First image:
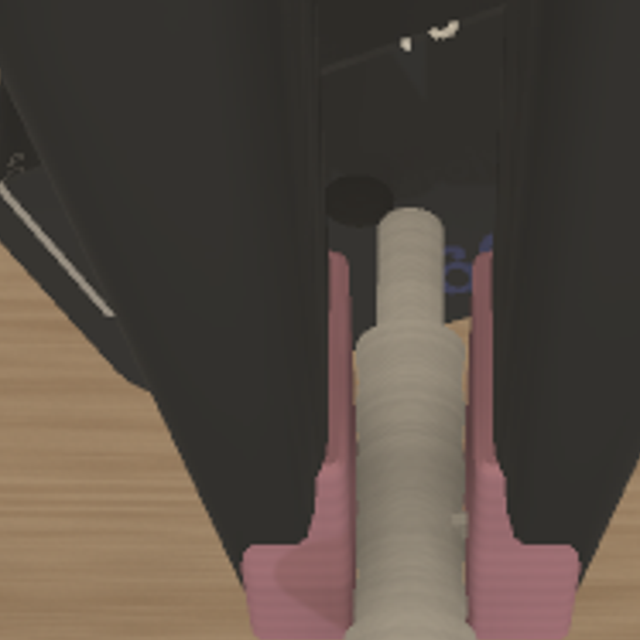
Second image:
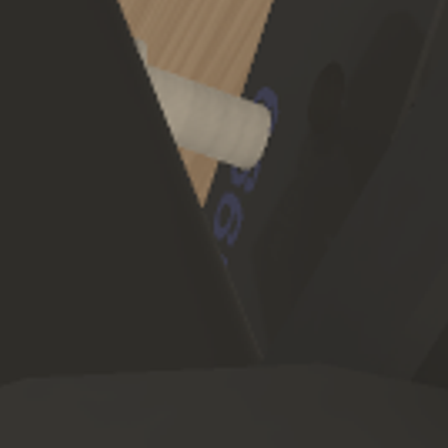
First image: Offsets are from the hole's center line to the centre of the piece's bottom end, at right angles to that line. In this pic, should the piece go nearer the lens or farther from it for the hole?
Farther
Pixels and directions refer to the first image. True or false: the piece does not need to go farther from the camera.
False
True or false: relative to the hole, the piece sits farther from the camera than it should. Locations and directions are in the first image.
False
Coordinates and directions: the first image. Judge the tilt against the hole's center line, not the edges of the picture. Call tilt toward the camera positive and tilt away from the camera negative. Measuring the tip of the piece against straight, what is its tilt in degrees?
+4°
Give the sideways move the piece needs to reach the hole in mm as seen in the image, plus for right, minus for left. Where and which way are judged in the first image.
-4.2 mm
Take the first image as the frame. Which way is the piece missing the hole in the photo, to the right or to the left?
It's missing it to the right.
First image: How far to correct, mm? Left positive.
4.2 mm
